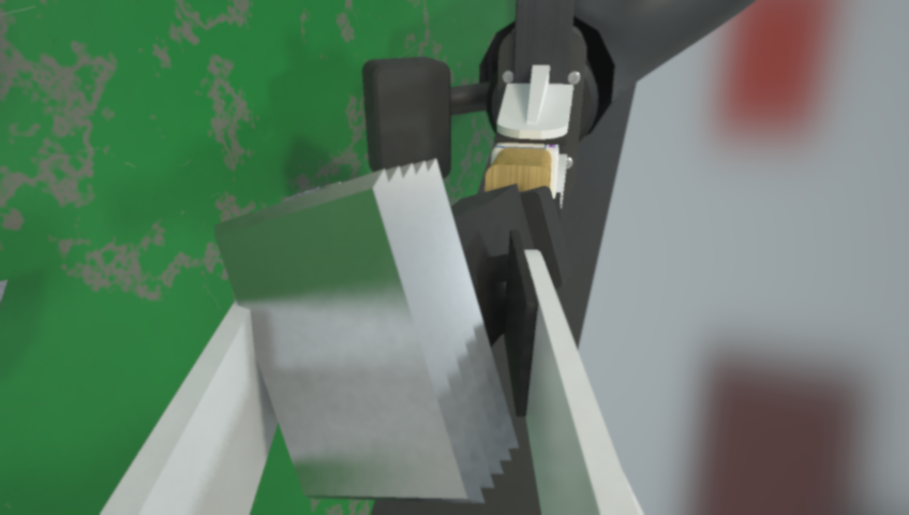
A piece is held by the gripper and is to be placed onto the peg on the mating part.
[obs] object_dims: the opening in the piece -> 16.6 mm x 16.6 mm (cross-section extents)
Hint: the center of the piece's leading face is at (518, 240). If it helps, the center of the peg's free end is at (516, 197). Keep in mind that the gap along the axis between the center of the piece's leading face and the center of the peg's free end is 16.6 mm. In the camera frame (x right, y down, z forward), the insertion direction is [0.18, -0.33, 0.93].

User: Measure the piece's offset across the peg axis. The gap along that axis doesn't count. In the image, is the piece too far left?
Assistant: No

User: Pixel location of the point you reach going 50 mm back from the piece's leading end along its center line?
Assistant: (400, 317)

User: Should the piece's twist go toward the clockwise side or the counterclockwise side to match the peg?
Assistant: clockwise

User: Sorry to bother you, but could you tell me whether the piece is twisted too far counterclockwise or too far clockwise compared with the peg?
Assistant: Counterclockwise

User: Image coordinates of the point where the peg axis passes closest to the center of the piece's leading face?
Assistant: (511, 215)

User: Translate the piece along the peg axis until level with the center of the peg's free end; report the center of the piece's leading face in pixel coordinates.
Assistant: (522, 220)

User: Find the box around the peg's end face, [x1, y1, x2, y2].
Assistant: [483, 164, 551, 230]

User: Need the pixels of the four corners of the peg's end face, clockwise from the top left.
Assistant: (486, 164), (551, 166), (547, 230), (483, 226)

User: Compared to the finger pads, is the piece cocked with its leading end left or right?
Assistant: right

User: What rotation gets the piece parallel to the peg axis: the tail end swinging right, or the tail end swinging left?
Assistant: right

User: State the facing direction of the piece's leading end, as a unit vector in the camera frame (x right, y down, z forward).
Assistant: [0.44, -0.25, 0.86]

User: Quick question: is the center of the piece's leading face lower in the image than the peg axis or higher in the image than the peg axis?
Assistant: lower

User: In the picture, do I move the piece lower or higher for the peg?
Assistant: Move it higher in the picture.

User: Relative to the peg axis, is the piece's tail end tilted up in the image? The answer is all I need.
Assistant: yes

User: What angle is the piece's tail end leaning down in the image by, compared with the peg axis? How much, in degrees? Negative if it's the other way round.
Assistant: -3

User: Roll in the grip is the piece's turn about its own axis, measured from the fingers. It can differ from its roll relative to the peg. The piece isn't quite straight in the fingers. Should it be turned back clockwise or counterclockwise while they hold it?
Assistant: It should be turned back clockwise, 18 degrees.

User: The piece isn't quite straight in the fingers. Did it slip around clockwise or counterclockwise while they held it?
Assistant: It slipped around counterclockwise, 18 degrees.
